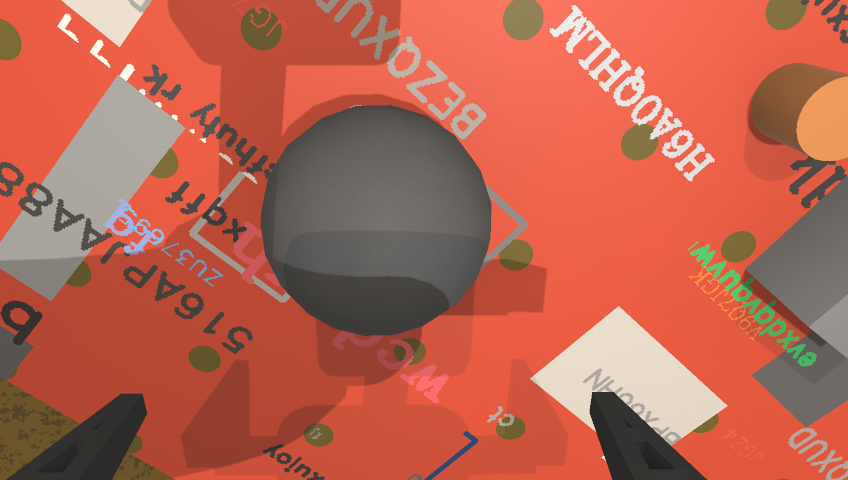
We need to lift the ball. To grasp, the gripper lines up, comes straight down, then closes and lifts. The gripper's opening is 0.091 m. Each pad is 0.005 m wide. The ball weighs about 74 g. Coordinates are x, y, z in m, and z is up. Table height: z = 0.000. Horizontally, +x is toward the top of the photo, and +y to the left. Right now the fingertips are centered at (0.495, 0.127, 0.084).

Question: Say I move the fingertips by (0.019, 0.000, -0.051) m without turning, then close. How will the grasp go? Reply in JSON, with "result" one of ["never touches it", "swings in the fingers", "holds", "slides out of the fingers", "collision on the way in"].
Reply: {"result": "holds"}

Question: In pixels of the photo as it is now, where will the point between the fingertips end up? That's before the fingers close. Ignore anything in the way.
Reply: (380, 221)

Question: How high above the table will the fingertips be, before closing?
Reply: 0.033 m
